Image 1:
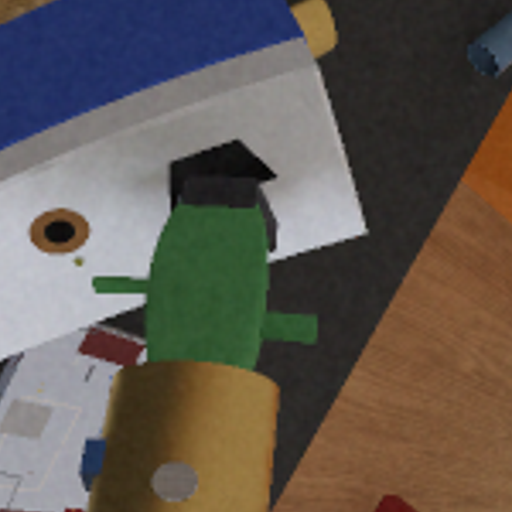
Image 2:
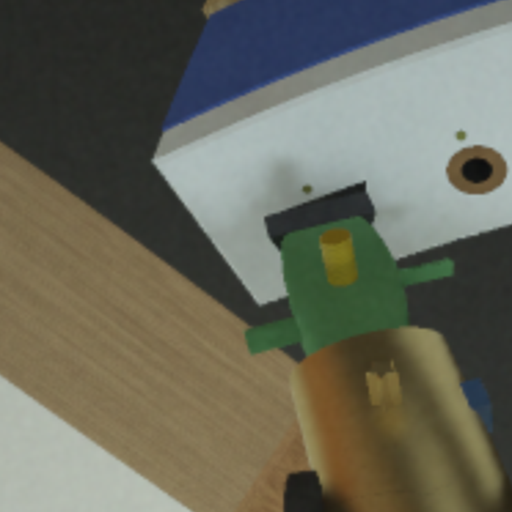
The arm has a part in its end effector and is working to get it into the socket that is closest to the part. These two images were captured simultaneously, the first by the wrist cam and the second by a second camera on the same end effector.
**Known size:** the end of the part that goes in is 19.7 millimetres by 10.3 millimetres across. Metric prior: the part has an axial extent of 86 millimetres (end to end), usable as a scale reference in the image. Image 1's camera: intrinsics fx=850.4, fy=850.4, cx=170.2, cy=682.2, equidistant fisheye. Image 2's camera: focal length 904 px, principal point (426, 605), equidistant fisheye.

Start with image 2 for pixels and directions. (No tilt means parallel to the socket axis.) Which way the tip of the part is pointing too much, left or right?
It points too much to the left.
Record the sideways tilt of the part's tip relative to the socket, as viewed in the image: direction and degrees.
Left, 13°
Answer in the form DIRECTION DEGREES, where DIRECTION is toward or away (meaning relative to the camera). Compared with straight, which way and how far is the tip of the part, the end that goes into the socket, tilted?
away 8
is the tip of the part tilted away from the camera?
yes
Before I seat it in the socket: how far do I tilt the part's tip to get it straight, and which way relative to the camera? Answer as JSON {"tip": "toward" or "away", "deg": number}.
{"tip": "toward", "deg": 8}
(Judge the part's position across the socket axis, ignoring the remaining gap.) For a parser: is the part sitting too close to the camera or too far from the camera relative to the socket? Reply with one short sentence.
It is too close to the camera.
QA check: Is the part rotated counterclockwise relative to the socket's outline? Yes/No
No
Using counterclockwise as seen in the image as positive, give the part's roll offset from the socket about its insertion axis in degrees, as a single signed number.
-17
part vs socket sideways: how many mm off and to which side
1 mm, left
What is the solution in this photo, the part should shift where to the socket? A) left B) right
B
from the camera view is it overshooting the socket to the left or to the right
to the left
